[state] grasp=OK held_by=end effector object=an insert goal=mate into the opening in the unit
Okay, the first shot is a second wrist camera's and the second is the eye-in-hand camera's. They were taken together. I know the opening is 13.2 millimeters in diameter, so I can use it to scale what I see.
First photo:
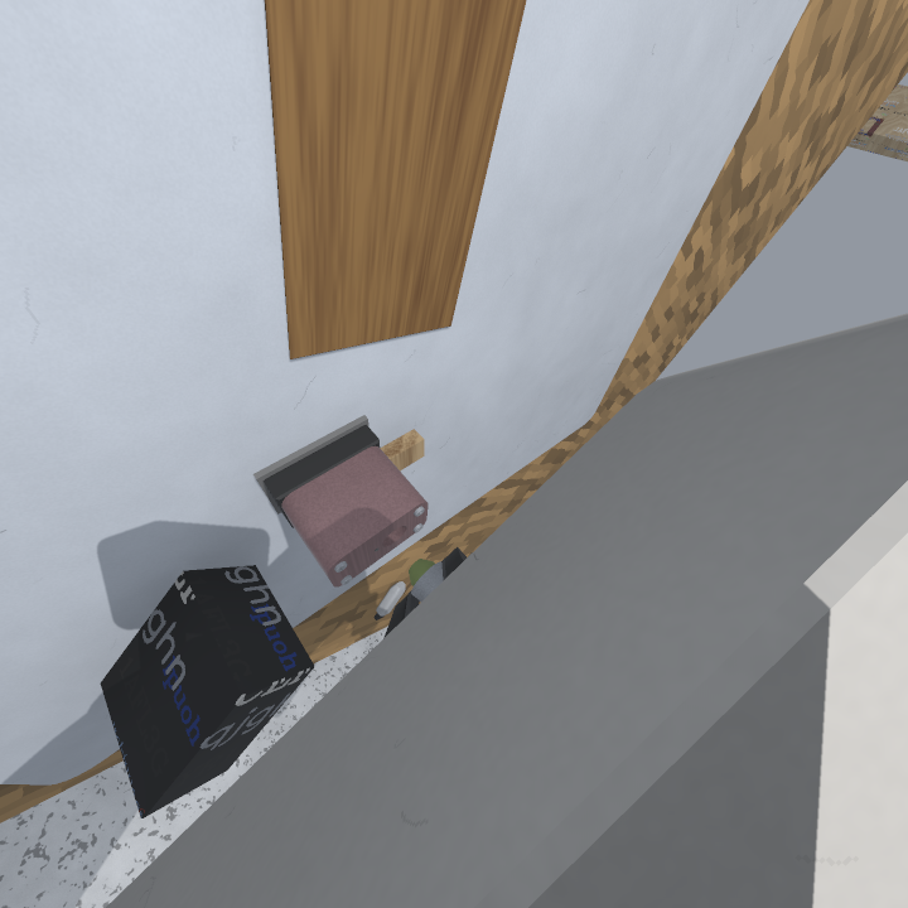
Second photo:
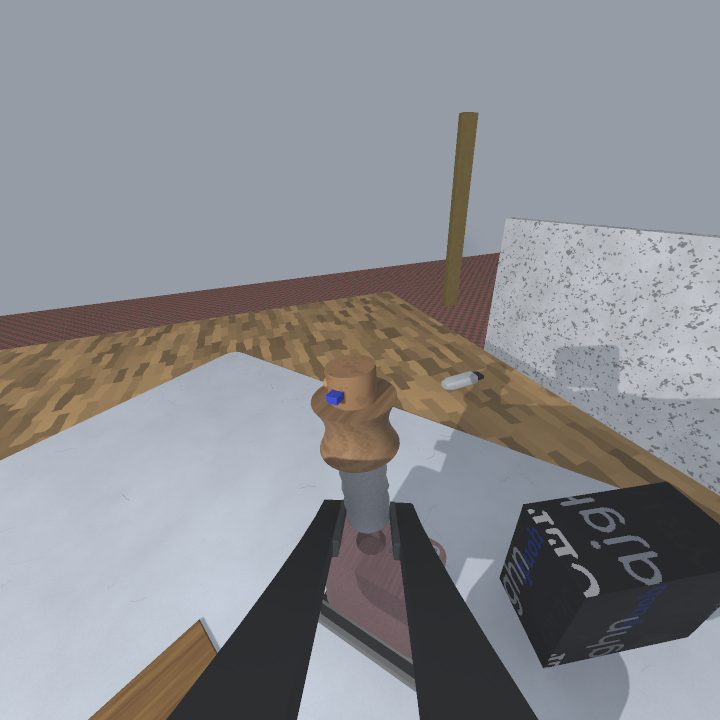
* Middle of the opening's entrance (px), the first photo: [394, 536]
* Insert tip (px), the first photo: [415, 565]
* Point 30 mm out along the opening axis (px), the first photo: [438, 591]
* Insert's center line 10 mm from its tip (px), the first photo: [432, 583]
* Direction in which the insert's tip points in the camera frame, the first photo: [-0.71, -0.59, 0.39]
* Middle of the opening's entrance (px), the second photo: [371, 540]
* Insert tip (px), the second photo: [369, 524]
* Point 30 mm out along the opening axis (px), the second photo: [372, 489]
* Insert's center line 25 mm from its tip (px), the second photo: [364, 479]
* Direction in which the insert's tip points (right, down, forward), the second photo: [0.10, 0.90, 0.43]
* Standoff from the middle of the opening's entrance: 17.0 mm
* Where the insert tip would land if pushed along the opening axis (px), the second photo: [369, 552]
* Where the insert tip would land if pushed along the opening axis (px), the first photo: [390, 534]
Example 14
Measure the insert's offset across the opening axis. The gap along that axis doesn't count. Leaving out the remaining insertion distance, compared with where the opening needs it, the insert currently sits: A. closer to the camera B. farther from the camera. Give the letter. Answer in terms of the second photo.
A
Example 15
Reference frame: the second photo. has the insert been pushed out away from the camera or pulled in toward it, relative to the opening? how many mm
pulled in toward the camera, 5.6 mm
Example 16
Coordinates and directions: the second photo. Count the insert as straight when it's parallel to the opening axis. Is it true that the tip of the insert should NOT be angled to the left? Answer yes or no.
no
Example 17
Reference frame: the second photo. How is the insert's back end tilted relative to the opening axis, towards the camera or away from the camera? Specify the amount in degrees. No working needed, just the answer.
1.2 degrees towards
